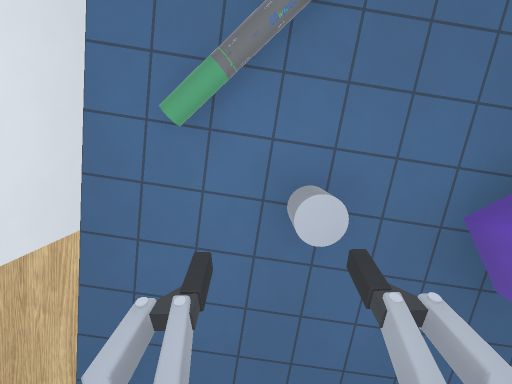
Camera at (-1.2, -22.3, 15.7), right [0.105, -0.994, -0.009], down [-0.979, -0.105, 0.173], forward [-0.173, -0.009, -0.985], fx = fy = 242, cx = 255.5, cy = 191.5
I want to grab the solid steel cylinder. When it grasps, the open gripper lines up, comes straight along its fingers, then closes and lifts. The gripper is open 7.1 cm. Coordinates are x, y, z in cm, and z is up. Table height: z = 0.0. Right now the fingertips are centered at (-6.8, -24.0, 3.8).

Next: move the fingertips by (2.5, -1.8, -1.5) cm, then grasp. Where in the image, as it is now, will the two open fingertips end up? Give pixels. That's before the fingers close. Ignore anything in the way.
(250, 212) and (376, 209)

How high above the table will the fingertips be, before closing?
2.3 cm

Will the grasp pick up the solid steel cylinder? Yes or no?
Yes

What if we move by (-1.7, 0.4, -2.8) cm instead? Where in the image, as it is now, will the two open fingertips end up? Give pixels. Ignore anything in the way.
(211, 265) and (320, 263)
